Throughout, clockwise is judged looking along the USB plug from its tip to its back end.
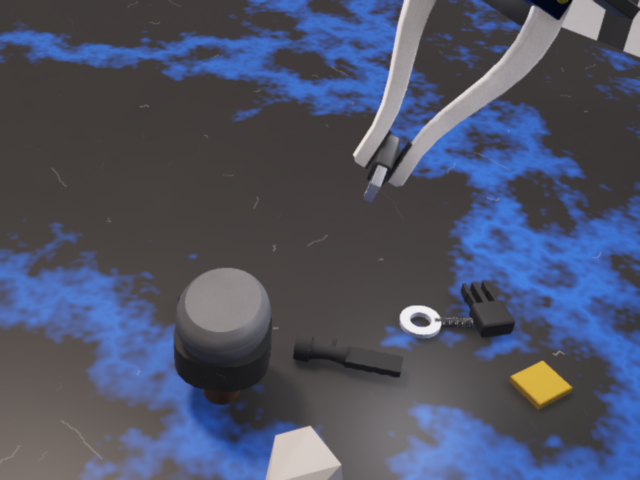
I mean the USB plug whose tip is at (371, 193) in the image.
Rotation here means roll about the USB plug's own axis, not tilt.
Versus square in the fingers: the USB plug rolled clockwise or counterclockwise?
counterclockwise
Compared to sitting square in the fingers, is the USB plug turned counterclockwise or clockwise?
counterclockwise
